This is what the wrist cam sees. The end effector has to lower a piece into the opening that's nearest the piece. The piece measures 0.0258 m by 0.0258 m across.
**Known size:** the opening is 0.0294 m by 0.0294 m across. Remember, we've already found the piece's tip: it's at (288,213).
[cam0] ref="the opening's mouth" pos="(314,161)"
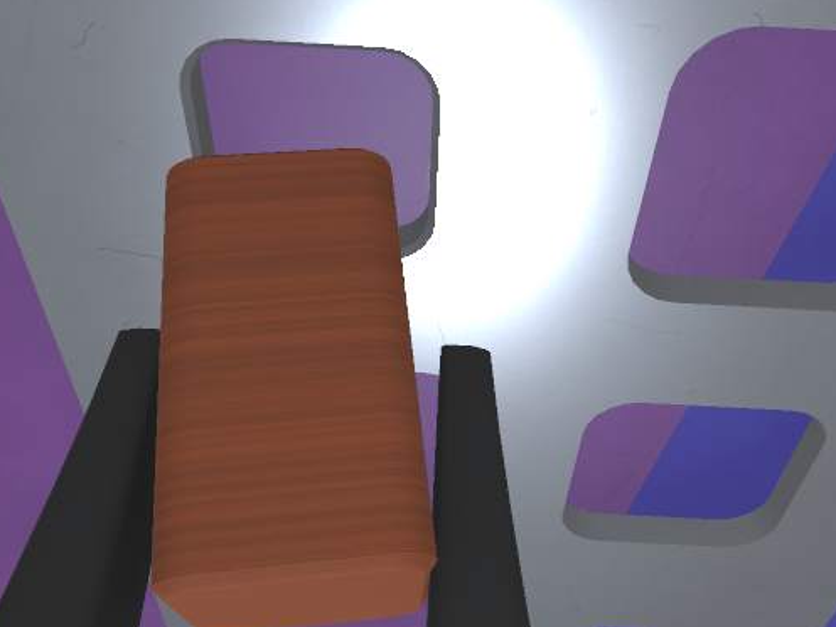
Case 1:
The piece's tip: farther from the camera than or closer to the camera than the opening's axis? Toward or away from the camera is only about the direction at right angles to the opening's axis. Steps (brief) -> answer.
Tip at (288,213), opening at (314,161)
Gap along the axis ≈ 6.1 mm
Pushed straight in, it lands at (295,186)
Its miss has a component of 29.6 px farther from the camera
Scale that way ≈ 6.44 px/mm
Offset = 29.6 / 6.44 = 4.6 mm
Final answer: farther
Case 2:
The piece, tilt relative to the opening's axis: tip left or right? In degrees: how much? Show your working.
Tip at (288,213)
30 mm back along its center line: (298,436)
If it were straight, that would be at (239,391)
The difference has a component of 69.9 px right
At about 9.7 px/mm, that's 69.9 / 9.7 = 7.2 mm
Its tail end leans asin(7.2 / 30) = 14° that way, so its tip points left
Final answer: left, 14 deg
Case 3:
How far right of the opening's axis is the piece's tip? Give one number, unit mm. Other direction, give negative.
-1.6
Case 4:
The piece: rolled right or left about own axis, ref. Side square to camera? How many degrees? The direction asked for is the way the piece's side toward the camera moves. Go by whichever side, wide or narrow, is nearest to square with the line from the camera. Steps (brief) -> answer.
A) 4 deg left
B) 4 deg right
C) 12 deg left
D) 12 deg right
Across its tip, its midline runs from (192,219) to (381,208)
Square to the camera, that would run from (191,215) to (380,212)
So it's rolled about 4° left
Final answer: A
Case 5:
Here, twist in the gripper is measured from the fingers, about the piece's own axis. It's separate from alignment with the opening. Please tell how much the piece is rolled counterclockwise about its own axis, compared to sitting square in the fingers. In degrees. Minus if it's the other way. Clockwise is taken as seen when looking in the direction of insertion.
-1
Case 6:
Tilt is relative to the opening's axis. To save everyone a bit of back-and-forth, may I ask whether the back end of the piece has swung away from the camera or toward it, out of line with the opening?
Away
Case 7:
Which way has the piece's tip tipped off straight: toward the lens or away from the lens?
Toward the lens, by 15°.
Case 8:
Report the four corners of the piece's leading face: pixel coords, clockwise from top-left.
(171,157), (380,146), (381,258), (210,270)
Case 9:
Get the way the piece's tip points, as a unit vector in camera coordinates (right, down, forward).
[-0.12, -0.88, 0.46]
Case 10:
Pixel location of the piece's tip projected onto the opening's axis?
(308,188)
